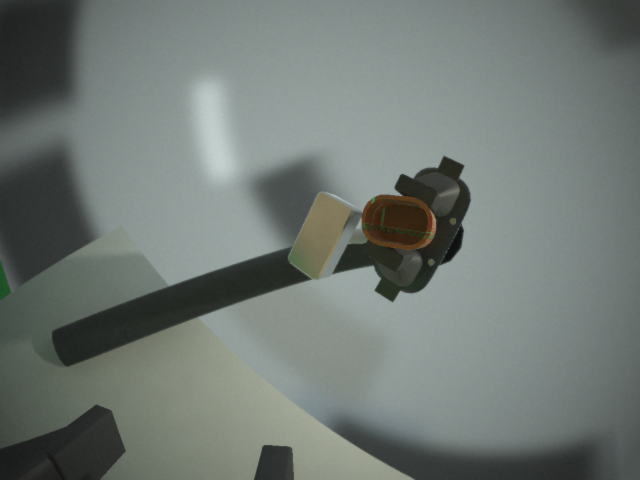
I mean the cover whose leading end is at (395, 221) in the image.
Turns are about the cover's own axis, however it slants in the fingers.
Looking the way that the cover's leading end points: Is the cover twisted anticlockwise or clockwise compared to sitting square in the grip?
Clockwise
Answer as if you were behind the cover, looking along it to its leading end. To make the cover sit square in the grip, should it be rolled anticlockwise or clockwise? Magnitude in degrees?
19.7° anticlockwise
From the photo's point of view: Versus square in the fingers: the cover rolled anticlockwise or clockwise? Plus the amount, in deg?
19.7° anticlockwise
